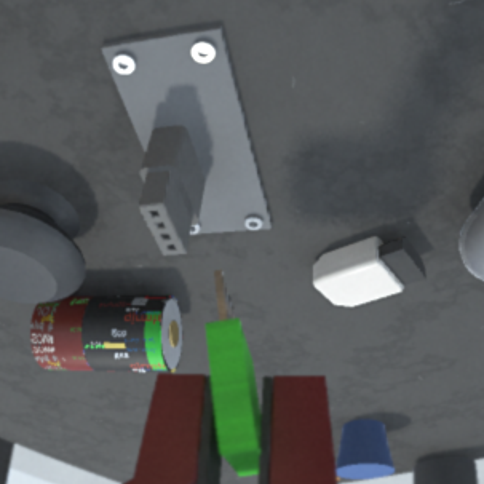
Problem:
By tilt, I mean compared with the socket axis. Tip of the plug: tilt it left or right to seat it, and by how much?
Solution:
Right by 12°

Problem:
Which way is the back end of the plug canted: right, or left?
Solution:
It's canted right.

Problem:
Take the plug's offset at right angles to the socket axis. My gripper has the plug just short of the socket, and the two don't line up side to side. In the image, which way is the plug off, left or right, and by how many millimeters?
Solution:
Right, 16.6 mm

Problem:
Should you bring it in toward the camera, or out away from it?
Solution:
Out away from it

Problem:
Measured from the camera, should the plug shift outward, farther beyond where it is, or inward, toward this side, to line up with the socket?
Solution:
Outward

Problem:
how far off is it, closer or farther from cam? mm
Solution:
closer, 33.6 mm

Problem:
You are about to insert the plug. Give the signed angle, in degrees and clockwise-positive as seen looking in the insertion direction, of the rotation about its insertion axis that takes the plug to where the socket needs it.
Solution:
-5°

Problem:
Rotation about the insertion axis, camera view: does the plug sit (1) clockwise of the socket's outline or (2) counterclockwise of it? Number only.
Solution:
1

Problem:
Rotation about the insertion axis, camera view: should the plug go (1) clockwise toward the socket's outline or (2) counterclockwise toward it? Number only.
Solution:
2
